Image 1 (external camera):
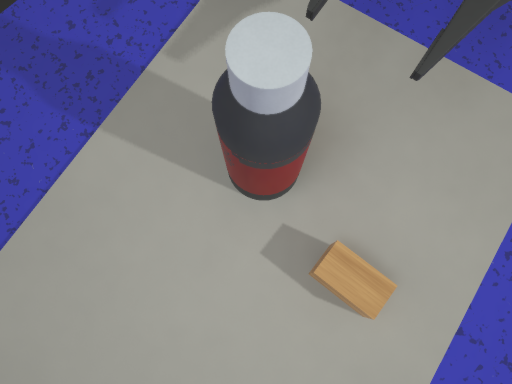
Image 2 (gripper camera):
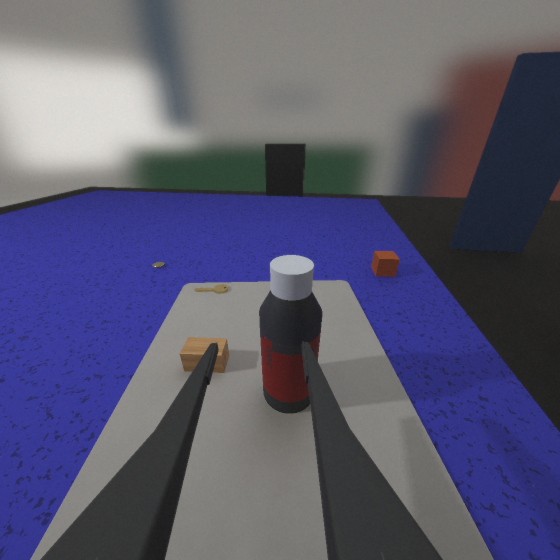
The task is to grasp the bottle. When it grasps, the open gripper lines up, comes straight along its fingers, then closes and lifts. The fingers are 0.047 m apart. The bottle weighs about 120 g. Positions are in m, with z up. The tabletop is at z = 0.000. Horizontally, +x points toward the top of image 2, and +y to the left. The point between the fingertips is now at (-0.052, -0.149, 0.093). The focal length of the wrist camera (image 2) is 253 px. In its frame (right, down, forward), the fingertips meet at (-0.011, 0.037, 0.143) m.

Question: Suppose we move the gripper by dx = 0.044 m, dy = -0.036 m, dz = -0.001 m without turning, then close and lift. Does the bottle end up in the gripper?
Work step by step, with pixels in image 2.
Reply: Open fingertips: (281, 302) and (347, 301)
Their height above the table: 0.092 m
Way in: a finger hits the bottle at (281, 326).
Answer: No
